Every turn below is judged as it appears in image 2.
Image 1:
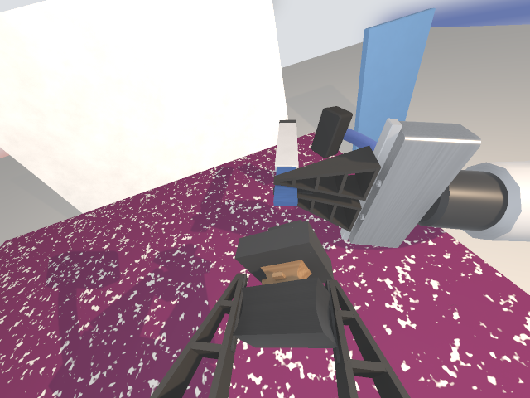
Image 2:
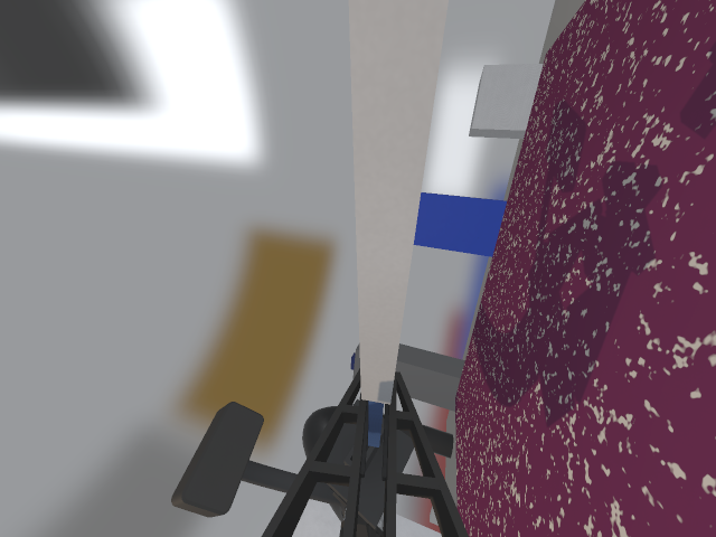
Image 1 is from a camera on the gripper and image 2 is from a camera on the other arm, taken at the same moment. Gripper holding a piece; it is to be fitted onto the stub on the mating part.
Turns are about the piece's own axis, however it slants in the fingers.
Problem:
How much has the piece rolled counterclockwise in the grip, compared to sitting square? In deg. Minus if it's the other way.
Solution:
-25

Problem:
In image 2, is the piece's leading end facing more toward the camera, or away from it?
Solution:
Toward

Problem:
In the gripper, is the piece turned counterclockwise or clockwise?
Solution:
Clockwise

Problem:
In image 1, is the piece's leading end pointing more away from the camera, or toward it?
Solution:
Away
